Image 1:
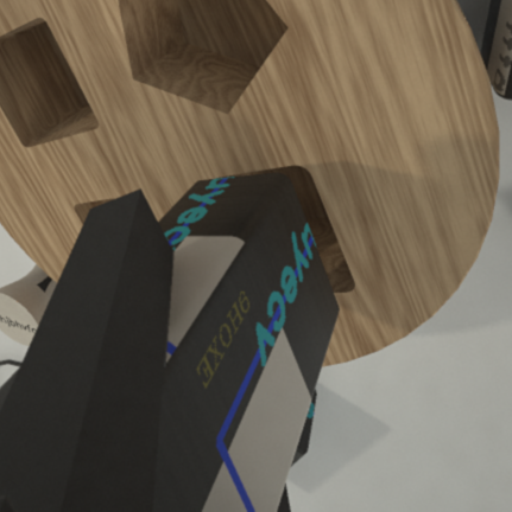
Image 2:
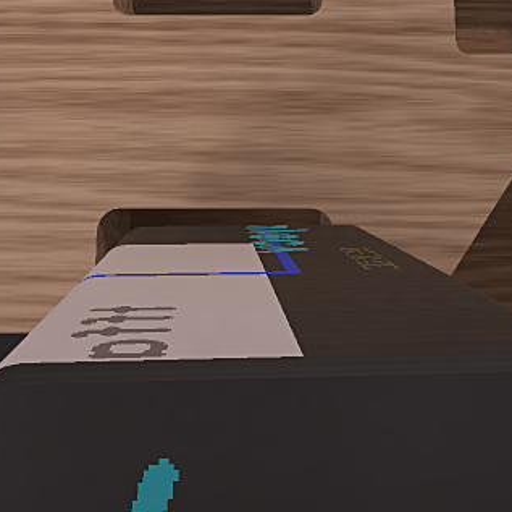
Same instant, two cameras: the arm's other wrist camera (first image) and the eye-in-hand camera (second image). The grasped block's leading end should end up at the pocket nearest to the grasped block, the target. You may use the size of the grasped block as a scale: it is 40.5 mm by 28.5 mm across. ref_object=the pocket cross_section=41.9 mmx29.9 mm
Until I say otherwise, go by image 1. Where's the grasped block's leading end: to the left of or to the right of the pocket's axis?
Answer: Left

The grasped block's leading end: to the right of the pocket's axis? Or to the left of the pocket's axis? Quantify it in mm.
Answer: Left, 3 mm

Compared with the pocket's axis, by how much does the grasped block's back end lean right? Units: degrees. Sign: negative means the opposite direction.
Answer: -7

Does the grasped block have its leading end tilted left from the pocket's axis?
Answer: No

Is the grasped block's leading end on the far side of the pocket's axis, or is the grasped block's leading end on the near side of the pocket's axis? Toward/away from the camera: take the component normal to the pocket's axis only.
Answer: Near side
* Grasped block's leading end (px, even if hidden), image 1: [264, 244]
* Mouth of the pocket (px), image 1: [281, 234]
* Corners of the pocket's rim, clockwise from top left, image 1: [206, 179], [306, 163], [359, 292], [260, 293]
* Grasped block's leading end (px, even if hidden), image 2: [245, 320]
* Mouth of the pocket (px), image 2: [214, 299]
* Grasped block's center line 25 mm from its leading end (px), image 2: [254, 364]
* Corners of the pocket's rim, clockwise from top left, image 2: [97, 208], [332, 208], [335, 393], [90, 393]
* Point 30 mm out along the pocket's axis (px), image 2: [199, 367]
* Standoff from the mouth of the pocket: 11 mm
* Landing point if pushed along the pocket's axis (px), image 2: [247, 300]
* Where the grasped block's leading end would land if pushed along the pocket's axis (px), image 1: [274, 217]
